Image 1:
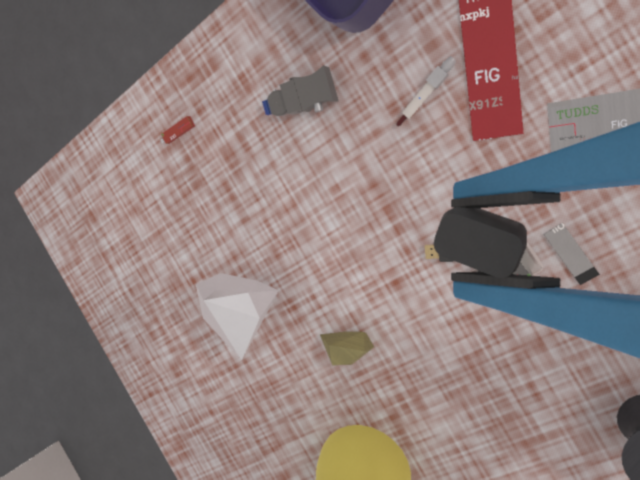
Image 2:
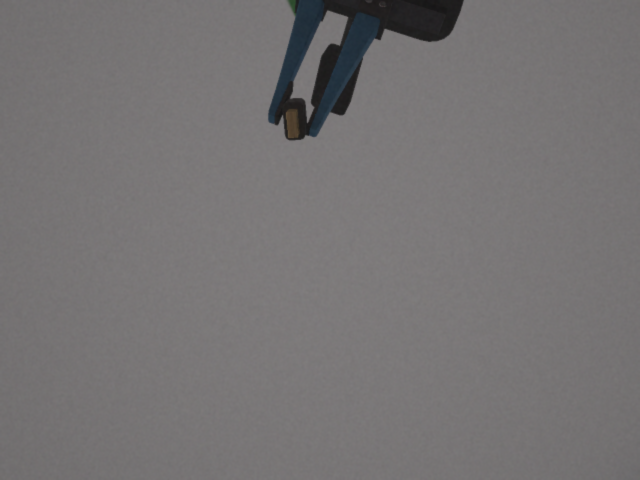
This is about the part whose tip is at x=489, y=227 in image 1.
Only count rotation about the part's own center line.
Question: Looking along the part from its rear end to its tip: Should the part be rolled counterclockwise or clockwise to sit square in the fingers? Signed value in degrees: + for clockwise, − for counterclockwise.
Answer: -21
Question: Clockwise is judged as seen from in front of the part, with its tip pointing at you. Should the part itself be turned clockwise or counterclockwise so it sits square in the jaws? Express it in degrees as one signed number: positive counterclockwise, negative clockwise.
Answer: -21
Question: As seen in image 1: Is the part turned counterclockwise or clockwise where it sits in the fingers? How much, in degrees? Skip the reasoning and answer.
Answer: clockwise, 21°
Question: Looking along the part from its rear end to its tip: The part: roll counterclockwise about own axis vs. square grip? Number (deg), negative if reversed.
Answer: -21
